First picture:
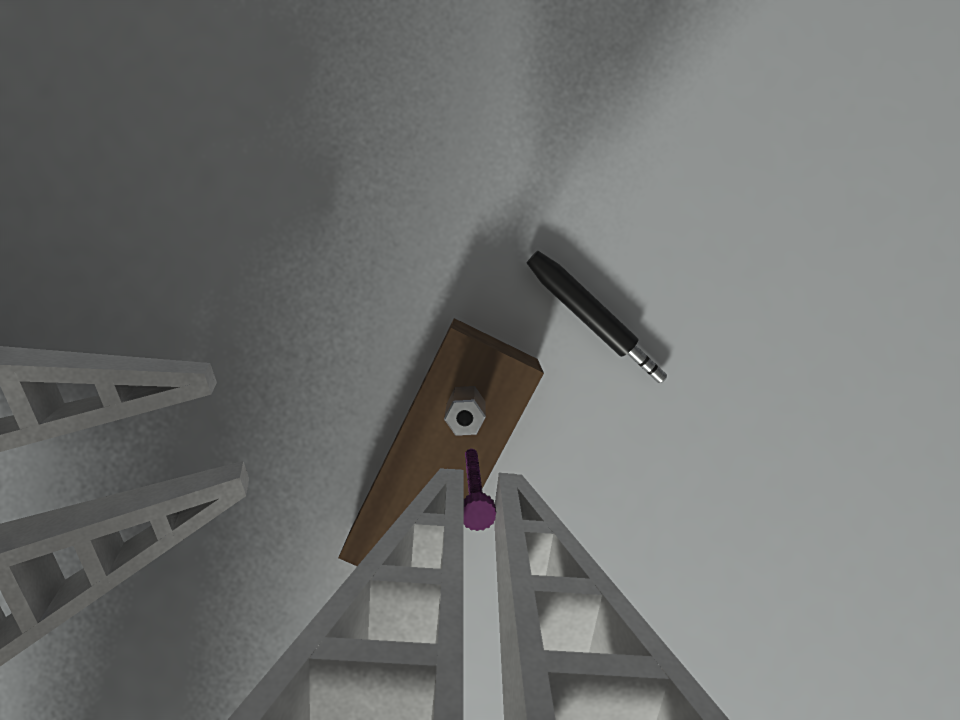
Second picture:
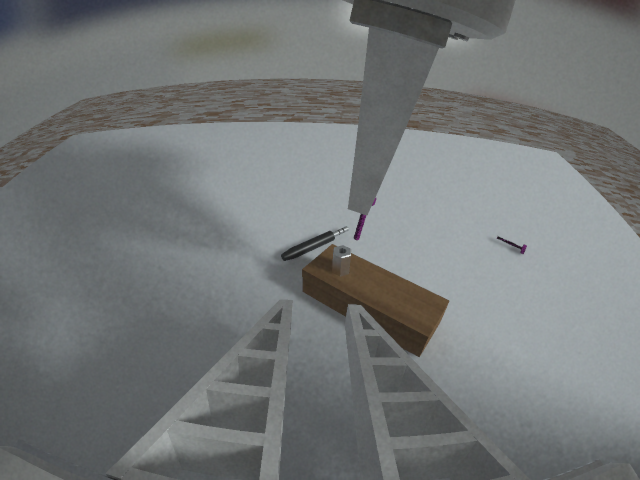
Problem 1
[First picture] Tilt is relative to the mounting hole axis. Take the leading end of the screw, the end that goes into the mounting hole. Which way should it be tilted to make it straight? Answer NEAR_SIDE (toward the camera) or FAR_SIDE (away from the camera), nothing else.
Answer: FAR_SIDE
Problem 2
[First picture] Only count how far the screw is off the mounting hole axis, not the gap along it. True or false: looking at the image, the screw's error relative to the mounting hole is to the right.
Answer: True
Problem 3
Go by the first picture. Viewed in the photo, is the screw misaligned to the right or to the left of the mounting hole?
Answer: Right
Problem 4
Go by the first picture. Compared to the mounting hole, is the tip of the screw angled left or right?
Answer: Left.
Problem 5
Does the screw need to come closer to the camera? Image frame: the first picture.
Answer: Yes.
